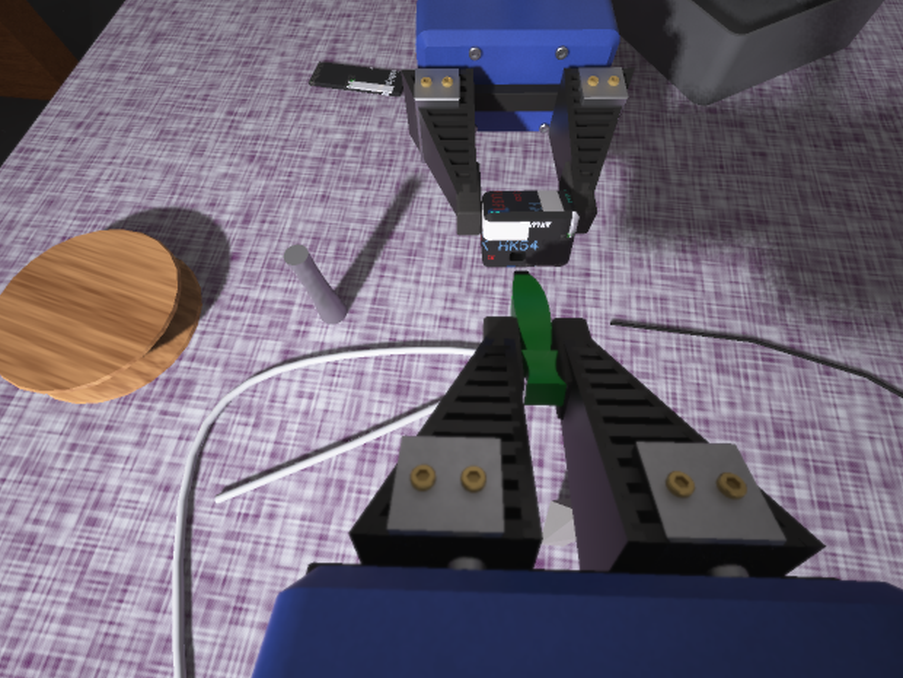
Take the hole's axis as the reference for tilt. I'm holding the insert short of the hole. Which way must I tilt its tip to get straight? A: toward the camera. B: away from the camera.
A
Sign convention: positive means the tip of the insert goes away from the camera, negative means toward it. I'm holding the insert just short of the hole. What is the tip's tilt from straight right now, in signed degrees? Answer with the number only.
13
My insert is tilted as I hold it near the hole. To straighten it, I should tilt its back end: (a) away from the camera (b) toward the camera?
a
